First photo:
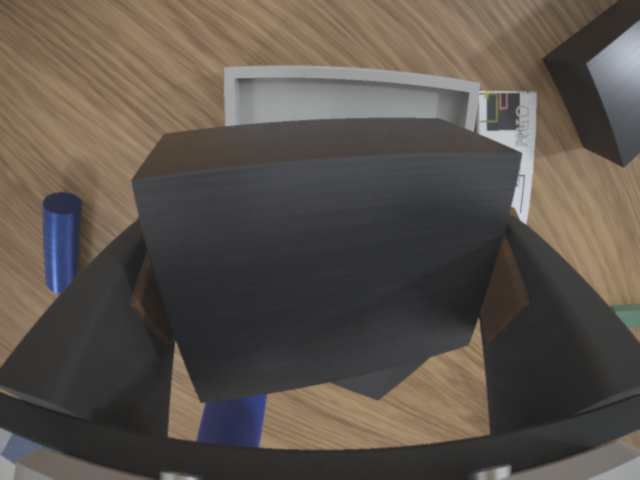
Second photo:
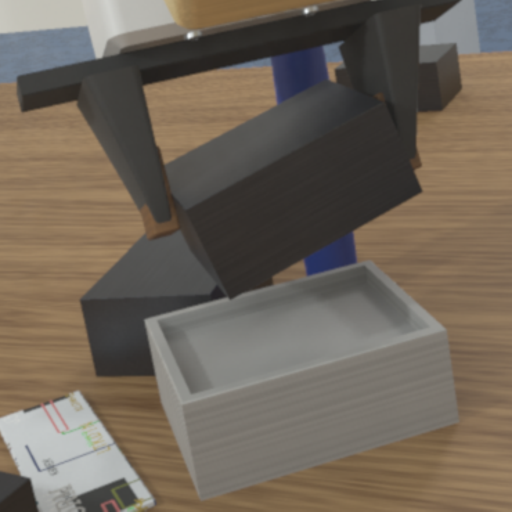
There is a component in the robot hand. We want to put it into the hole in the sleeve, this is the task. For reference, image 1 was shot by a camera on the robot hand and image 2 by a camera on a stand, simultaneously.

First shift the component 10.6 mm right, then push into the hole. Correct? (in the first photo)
Not yet. Swing the component's tail end 15° left and 3° closer to the camera, pivoting on its leading end. Then make that move, and push it straight in.
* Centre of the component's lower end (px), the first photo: (313, 218)
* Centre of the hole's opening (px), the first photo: (350, 169)
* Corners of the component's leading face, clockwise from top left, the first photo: (164, 133), (438, 118), (416, 278), (199, 312)
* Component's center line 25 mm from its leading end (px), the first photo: (348, 282)
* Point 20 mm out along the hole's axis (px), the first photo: (356, 193)
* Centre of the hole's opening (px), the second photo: (286, 323)
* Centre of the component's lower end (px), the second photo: (301, 223)
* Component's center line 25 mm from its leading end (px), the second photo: (266, 147)
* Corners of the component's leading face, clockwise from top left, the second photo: (191, 252), (362, 158), (423, 192), (230, 300)
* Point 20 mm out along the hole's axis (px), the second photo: (275, 258)
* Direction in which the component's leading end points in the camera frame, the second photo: [0.40, 0.88, 0.27]
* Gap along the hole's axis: 26.6 mm
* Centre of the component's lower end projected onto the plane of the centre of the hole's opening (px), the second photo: (315, 309)
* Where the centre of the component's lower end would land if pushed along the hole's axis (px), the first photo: (315, 180)
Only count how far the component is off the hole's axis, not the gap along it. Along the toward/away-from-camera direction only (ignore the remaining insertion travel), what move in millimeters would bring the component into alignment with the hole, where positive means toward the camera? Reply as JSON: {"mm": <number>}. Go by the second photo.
{"mm": 6.1}
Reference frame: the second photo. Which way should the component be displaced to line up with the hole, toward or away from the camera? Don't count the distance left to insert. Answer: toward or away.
toward
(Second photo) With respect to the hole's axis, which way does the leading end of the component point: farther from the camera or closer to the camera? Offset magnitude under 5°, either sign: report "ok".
ok
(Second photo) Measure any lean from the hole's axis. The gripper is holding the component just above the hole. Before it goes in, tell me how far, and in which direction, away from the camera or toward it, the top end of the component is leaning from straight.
3 degrees, toward the camera
